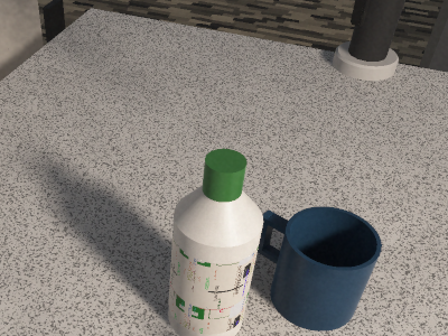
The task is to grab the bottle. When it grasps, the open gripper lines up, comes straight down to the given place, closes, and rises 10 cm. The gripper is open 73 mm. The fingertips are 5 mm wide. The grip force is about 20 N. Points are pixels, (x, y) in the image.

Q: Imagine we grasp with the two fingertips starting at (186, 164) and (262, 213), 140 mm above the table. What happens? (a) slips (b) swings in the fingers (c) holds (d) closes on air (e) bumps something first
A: c
